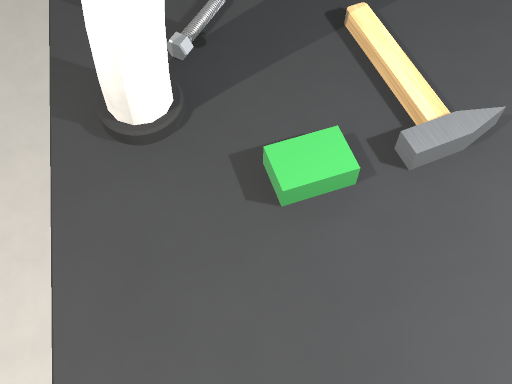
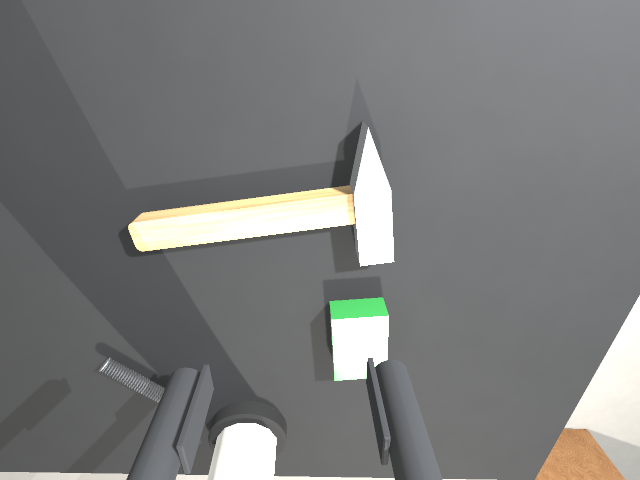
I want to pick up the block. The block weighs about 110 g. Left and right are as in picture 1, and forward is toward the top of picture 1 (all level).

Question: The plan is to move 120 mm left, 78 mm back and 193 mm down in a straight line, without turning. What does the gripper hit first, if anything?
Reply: The block
